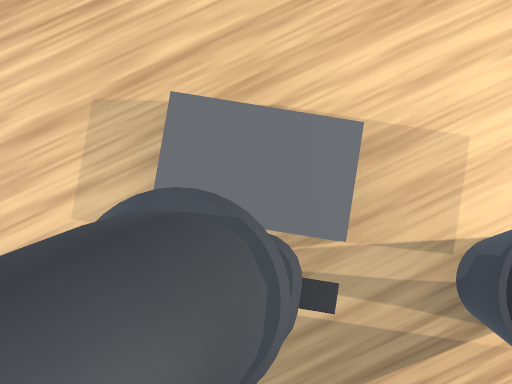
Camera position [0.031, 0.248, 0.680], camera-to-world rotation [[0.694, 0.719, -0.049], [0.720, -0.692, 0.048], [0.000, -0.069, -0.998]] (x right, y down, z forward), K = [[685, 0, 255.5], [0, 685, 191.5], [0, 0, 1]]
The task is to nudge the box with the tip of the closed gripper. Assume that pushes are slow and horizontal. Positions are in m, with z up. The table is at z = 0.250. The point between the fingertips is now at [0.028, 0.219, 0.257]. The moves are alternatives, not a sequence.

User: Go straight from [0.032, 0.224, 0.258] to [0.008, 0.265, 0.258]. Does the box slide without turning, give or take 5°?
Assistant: Yes

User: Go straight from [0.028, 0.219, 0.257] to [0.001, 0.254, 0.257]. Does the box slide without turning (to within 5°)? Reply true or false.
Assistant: false

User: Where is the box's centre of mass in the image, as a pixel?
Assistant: [257, 168]

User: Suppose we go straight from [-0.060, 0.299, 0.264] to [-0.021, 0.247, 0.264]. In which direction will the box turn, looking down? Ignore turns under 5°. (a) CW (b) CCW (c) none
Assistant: b

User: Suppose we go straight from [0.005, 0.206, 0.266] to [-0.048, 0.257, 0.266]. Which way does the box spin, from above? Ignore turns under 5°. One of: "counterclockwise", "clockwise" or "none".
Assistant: clockwise

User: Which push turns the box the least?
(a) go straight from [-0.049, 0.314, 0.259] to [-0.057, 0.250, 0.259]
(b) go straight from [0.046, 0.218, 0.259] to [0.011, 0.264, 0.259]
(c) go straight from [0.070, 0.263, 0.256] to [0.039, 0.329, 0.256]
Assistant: (b)

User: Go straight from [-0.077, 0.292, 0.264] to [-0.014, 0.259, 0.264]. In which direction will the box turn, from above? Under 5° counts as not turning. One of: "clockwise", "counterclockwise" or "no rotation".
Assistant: counterclockwise

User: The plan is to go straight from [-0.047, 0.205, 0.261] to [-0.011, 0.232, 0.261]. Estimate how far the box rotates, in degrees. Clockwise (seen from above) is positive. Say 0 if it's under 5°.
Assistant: -9

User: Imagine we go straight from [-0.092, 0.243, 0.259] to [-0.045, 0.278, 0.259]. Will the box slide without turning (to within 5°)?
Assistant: No

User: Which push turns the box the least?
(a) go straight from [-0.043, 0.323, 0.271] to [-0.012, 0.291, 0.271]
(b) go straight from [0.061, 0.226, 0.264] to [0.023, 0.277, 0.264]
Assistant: (a)
